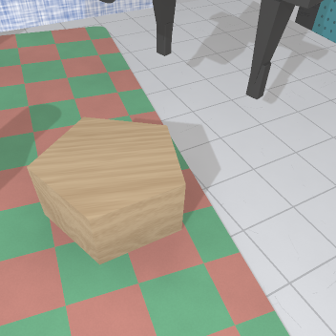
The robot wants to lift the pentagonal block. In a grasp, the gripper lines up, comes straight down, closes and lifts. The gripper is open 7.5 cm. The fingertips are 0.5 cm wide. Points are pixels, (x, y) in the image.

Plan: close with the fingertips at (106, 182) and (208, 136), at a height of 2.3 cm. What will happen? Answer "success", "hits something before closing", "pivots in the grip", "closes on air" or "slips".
hits something before closing
